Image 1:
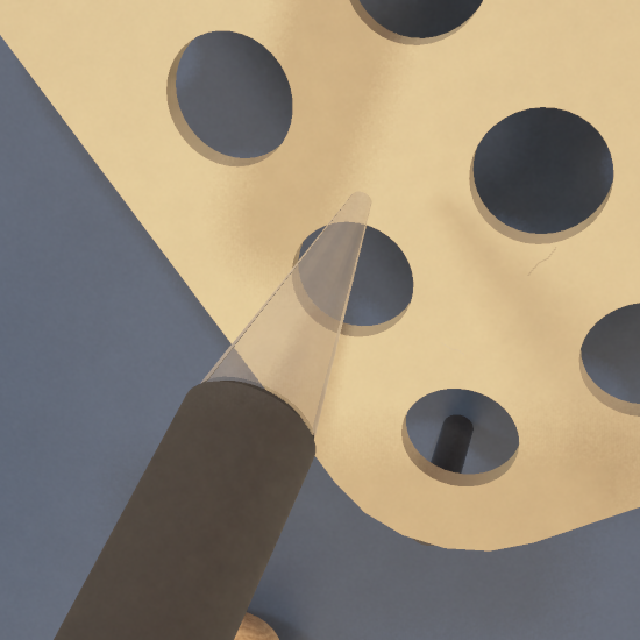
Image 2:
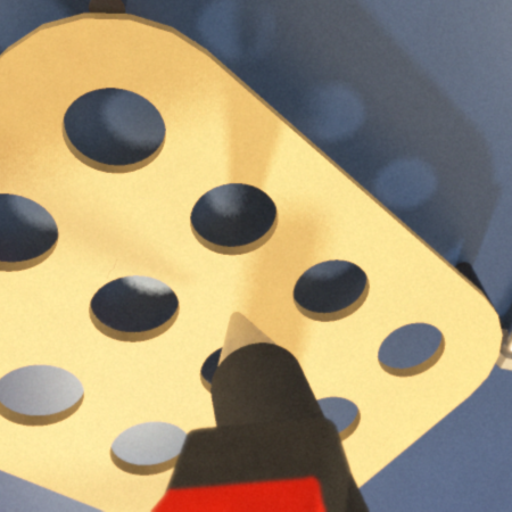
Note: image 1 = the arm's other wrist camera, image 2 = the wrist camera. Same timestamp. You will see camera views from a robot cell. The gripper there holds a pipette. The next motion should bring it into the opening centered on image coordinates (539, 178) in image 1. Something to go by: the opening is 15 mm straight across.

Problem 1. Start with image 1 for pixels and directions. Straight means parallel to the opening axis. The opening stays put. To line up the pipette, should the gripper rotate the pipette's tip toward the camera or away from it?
Rotate the tip 20° away from the camera.
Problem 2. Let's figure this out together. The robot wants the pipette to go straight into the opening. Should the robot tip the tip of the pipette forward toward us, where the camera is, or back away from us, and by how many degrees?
Back away from us, 20 degrees.
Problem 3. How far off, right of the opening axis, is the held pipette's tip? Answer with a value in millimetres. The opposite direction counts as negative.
-16
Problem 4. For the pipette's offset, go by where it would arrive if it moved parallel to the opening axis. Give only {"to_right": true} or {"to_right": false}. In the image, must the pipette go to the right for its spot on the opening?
{"to_right": true}
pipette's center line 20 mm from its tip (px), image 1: (293, 339)
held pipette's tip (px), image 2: (236, 318)
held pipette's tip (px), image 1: (361, 200)
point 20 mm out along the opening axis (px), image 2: (130, 385)
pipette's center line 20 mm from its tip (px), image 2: (249, 358)
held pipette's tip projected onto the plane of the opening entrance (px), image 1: (381, 168)
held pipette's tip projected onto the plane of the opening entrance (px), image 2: (232, 286)
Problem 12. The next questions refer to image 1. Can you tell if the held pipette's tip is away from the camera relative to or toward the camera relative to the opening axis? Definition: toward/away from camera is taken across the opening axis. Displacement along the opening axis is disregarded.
away
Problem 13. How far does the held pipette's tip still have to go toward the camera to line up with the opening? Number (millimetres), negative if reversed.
+6
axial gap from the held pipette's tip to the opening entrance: 10 mm
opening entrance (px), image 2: (135, 309)
